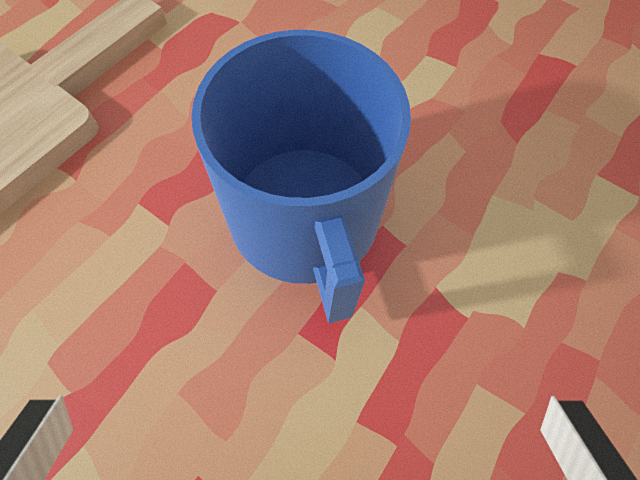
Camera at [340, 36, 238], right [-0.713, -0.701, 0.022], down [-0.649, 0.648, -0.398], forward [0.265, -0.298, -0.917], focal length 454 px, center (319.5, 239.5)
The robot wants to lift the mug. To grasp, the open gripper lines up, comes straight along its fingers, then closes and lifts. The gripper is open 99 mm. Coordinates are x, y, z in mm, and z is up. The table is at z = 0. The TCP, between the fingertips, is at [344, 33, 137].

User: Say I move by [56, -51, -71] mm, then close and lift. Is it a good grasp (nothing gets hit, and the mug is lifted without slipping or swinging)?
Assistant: Yes
